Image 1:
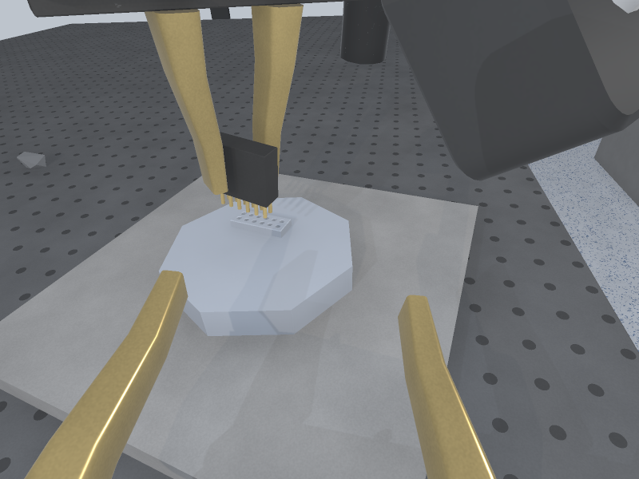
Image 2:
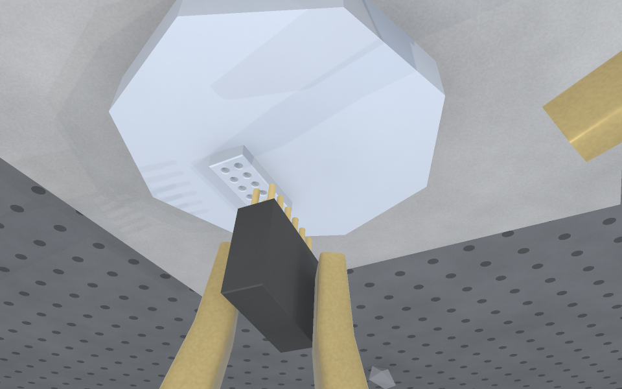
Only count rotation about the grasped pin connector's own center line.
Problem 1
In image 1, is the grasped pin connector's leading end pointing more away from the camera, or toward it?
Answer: away

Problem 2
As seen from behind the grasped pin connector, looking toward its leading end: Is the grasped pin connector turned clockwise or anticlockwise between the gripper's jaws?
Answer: anticlockwise

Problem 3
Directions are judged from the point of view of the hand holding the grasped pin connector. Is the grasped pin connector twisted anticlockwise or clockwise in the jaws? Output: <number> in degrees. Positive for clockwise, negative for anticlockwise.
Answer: -29.9
